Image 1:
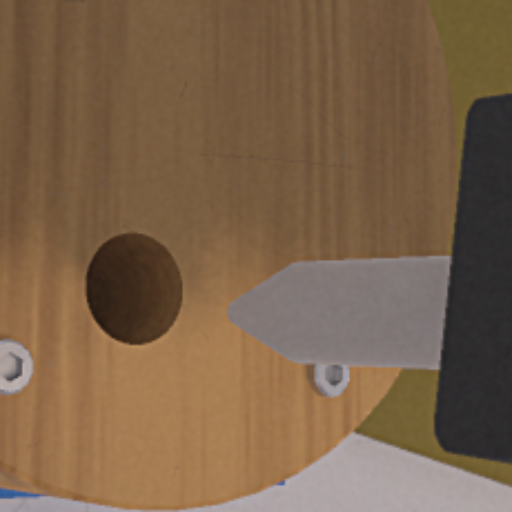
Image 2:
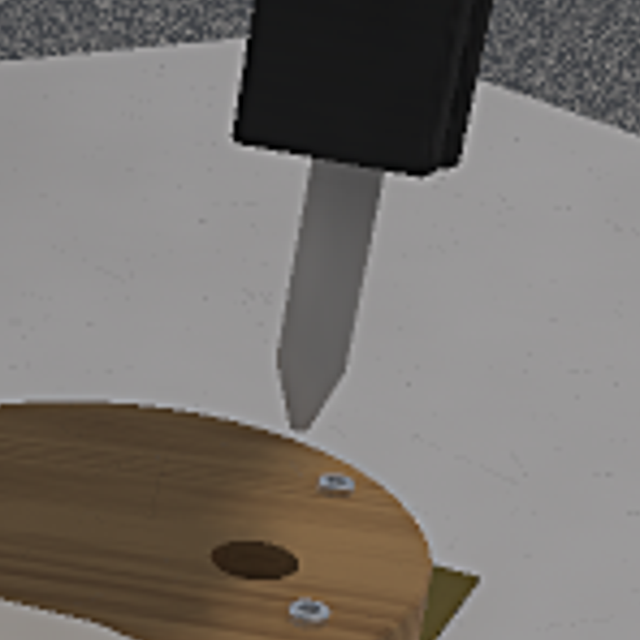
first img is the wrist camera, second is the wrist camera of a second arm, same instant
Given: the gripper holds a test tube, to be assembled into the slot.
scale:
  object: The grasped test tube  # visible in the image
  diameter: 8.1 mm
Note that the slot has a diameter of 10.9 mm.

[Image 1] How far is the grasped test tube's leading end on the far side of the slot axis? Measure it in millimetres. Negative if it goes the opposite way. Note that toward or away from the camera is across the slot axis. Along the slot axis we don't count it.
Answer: -1

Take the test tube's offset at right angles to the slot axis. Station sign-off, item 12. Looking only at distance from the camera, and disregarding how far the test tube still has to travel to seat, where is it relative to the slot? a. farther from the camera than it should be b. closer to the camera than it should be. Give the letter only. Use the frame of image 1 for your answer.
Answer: b

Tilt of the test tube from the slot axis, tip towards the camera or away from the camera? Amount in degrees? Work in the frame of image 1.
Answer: towards, 11°

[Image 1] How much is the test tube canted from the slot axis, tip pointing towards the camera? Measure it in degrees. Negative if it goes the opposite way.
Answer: 11

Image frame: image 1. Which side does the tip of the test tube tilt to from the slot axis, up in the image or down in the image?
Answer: up

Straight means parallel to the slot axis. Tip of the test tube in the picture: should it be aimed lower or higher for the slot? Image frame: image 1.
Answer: lower
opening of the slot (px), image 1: (135, 288)
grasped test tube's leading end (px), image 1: (235, 312)
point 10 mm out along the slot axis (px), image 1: (191, 281)
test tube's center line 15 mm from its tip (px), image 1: (380, 312)
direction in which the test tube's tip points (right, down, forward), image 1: [-0.72, 0.00, 0.70]
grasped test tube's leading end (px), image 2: (298, 429)
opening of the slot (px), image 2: (254, 560)
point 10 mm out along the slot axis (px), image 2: (264, 483)
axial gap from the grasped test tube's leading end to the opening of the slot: 17 mm
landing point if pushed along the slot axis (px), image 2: (280, 565)
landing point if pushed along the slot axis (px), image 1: (131, 322)
